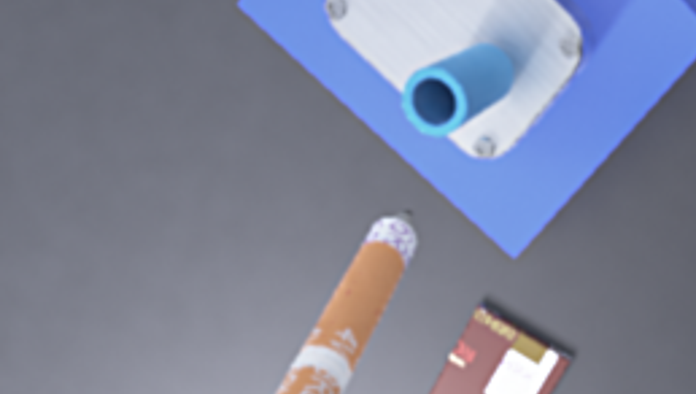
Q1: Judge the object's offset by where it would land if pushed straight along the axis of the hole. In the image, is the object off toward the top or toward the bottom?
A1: Bottom
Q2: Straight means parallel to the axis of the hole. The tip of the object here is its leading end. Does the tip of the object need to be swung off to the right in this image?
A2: Yes.
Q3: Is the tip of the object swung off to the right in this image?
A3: No.
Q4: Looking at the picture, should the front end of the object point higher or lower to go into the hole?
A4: lower
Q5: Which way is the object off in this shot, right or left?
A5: It's off to the right.
